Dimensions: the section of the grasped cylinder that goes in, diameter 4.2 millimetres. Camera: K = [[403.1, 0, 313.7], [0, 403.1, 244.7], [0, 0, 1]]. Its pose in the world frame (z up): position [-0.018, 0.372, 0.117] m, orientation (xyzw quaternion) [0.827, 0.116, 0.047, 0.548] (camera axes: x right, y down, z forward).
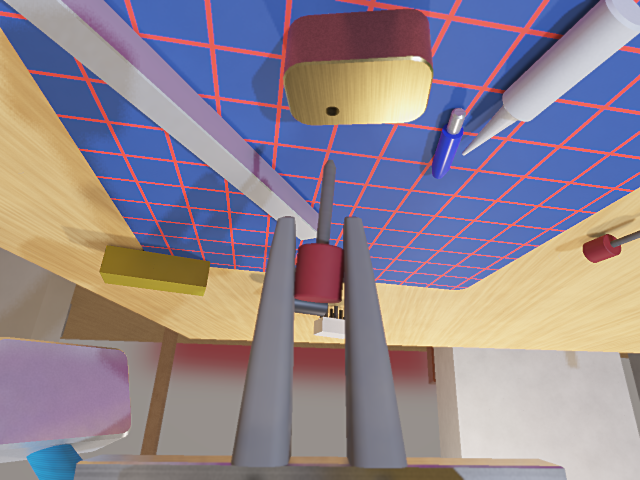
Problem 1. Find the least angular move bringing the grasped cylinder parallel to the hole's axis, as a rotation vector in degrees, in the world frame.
[-10, 0, 0]
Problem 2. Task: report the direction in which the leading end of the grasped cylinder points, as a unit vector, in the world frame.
[0.01, 0.17, -0.99]
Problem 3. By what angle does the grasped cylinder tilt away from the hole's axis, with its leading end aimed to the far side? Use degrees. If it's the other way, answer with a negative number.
-9
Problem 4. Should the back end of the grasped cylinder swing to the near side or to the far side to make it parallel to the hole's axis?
Near side
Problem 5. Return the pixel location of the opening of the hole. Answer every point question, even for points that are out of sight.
(332, 111)
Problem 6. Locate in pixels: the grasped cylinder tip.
(330, 160)
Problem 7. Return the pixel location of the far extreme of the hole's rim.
(332, 116)
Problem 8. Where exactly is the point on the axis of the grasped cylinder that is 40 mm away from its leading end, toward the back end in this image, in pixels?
(318, 283)
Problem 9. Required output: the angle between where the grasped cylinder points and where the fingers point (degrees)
8°
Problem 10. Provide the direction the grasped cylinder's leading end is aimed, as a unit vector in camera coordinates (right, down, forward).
[0.10, -0.97, 0.24]
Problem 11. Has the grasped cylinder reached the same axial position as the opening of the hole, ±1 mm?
No
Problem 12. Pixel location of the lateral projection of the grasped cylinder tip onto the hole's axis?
(330, 160)
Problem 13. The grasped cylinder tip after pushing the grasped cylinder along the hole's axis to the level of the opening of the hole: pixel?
(332, 111)
